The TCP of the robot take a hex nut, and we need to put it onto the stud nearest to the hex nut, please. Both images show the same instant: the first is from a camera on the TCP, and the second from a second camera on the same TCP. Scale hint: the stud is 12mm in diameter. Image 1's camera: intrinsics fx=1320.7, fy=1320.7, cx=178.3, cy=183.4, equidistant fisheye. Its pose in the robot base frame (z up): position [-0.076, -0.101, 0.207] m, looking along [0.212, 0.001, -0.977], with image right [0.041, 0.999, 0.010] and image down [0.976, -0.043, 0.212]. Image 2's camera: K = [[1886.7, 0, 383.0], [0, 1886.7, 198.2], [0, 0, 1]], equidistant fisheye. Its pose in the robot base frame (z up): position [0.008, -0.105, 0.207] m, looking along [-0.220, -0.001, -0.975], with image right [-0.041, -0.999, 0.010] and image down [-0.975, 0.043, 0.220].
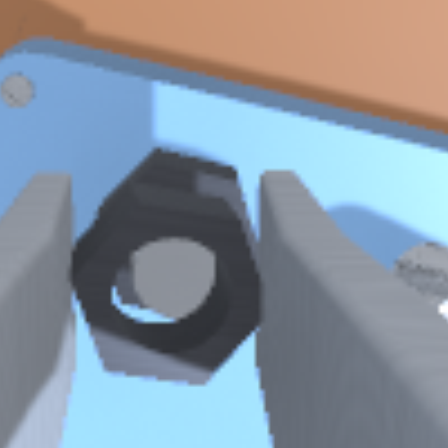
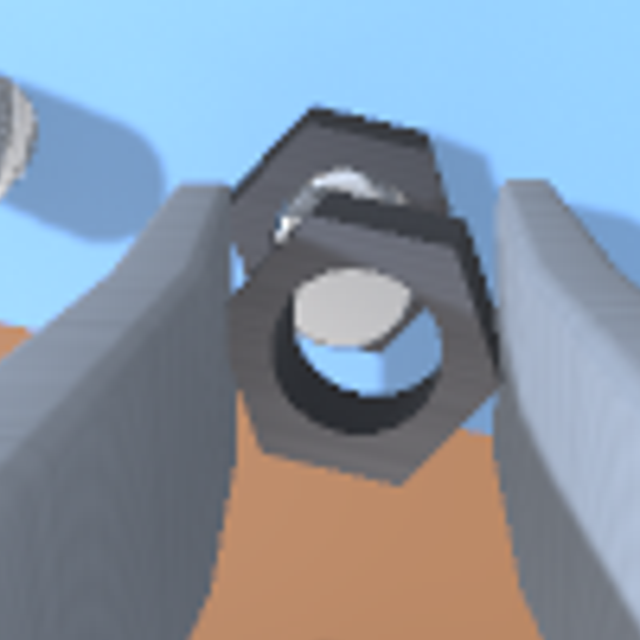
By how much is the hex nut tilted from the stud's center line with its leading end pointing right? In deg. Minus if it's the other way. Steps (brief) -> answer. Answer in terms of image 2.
Leading end at (373, 317)
10 mm back along its center line: (356, 352)
If it were straight, that would be at (374, 354)
The difference has a component of 18.1 px left
At about 13.33 px/mm, that's 18.1 / 13.33 = 1.4 mm
Its rear end leans asin(1.4 / 10) = 8° that way, so its leading end points right
So: 8

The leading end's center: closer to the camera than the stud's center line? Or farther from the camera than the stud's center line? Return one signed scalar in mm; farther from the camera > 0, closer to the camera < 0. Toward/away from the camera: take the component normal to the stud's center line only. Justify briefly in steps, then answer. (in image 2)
Image 2: leading end at (373, 317), stud at (343, 283)
Image 1: leading end at (159, 269), stud at (180, 274)
Let g be the gap along the axis, d the offset away from image 2's camera, and s the offset to the right in image 2
s ≈ 2.4 mm
In image 2 it looks 2.7 mm out along the axis: 0.26 g + 0.96 d - 0.03 s = 2.7
In image 1 it looks -0.6 mm out along the axis: 0.28 g - 0.96 d - 0.05 s = -0.6
Solving: g = 4.2 mm, d = 1.7 mm
So: 1.7
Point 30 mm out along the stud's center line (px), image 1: (184, 361)
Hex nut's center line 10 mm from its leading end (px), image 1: (171, 296)
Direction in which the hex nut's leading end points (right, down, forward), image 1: [-0.15, -0.22, 0.96]
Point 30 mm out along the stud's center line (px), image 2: (339, 401)
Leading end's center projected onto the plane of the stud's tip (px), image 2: (373, 303)
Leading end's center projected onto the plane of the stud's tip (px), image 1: (159, 260)

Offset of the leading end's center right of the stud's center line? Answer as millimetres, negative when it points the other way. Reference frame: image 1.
-2.4

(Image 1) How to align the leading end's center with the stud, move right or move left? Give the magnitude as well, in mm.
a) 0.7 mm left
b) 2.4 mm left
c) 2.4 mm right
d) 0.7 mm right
c
